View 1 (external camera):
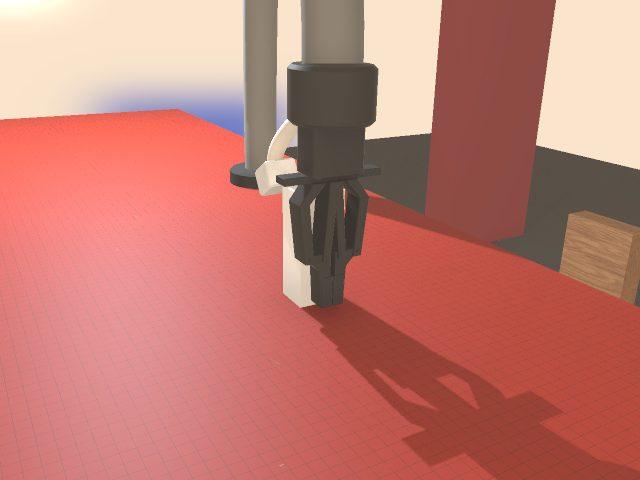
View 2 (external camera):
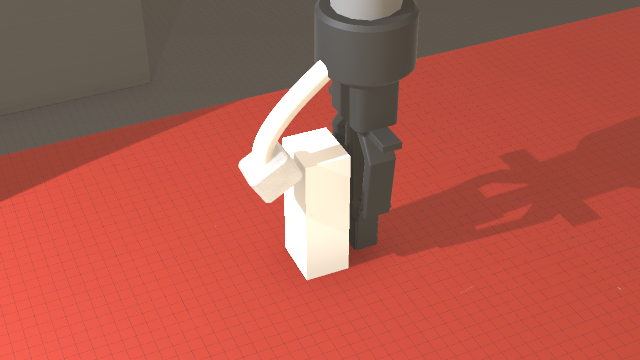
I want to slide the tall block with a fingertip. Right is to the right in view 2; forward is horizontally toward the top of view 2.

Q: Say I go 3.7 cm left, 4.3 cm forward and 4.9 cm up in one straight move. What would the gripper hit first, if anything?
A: The tall block
